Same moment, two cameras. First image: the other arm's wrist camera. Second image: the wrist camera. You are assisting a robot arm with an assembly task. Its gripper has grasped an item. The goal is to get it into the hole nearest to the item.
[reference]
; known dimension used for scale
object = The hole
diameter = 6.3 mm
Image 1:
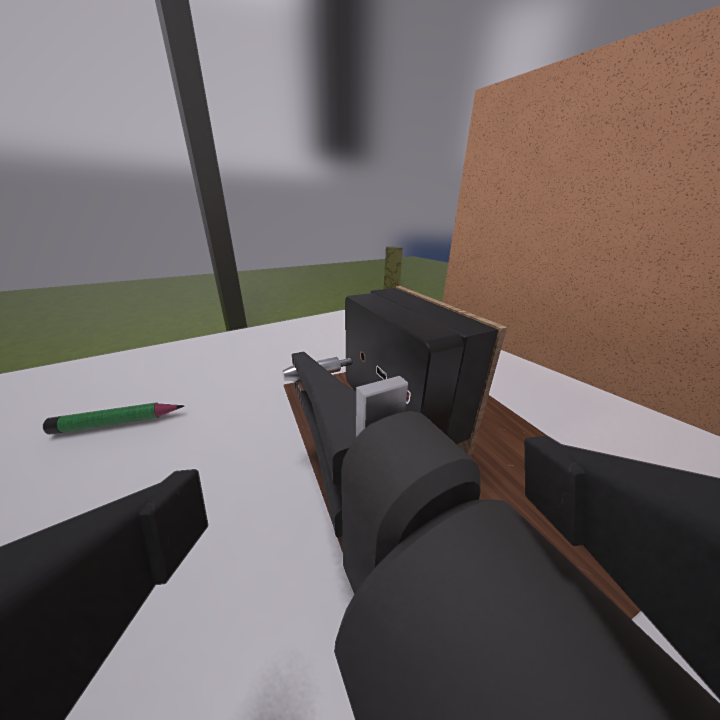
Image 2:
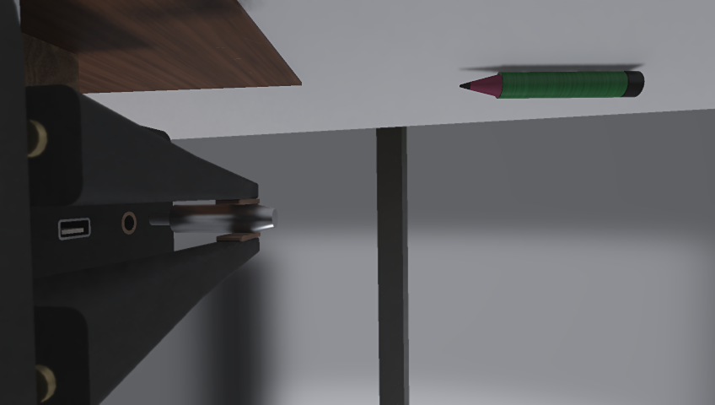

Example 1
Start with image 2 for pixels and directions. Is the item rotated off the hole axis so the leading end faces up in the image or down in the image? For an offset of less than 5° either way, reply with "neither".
neither
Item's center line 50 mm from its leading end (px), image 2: (271, 218)
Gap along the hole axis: 9.8 mm
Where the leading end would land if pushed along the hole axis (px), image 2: (128, 218)

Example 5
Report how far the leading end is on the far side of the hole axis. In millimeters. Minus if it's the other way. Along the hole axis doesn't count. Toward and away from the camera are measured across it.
-0.3
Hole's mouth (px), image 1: (362, 356)

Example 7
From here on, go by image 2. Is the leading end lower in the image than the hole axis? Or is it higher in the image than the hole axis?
Higher

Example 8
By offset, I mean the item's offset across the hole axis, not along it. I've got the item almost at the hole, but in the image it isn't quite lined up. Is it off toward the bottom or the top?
top
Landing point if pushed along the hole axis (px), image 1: (362, 358)
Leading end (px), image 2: (151, 218)
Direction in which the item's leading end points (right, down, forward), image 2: [-0.99, 0.01, 0.14]
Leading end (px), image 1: (351, 361)
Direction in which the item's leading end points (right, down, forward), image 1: [0.89, -0.19, 0.41]
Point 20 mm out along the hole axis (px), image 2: (175, 222)
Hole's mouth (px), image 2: (129, 222)
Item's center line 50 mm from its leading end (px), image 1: (285, 375)
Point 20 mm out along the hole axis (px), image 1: (338, 361)

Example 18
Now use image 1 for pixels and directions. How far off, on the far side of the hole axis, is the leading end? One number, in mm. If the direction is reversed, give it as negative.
0.7

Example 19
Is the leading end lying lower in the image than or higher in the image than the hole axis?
Lower

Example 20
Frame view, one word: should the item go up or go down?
up
